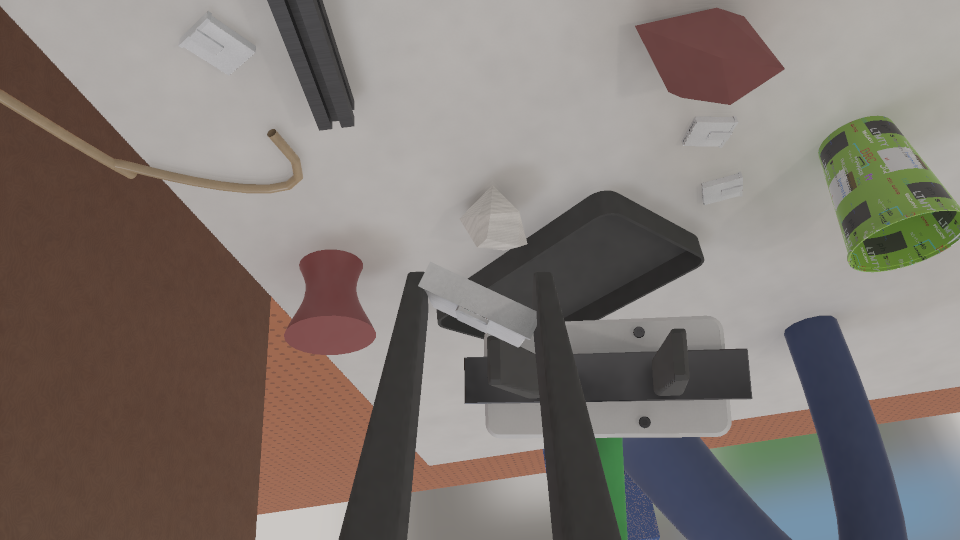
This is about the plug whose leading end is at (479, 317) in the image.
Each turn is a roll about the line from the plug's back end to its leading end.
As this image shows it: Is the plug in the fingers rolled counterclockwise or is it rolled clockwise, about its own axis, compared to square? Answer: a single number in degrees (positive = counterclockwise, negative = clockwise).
-25
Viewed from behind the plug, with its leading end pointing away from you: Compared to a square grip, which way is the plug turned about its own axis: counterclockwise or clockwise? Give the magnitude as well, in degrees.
clockwise, 25°
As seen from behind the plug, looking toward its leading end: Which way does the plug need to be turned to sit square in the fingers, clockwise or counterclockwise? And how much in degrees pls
counterclockwise, 25°
